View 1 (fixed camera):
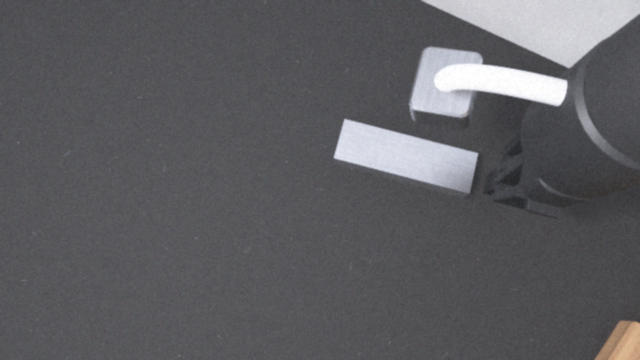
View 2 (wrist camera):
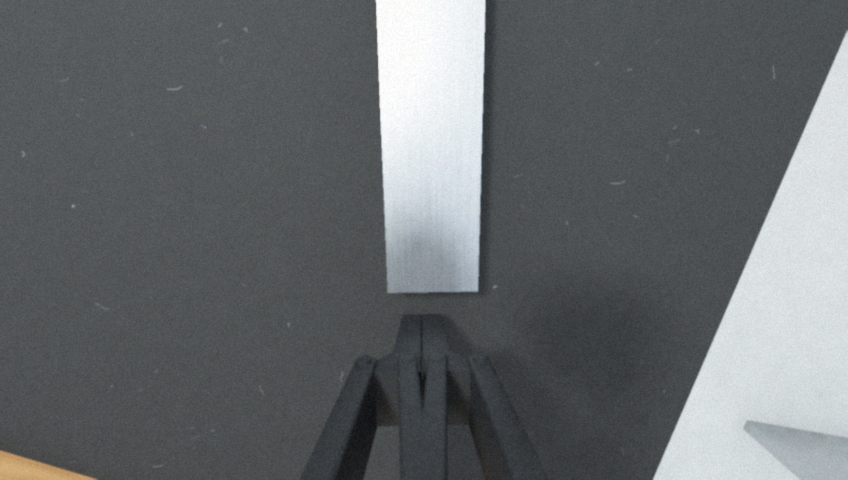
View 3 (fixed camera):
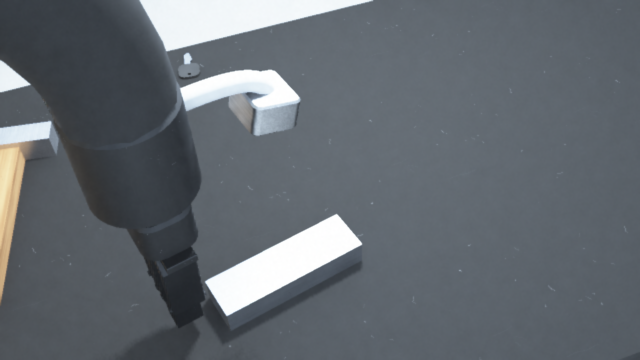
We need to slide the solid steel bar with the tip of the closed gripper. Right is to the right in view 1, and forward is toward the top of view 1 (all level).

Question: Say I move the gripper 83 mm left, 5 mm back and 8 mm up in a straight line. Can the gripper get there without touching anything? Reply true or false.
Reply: false
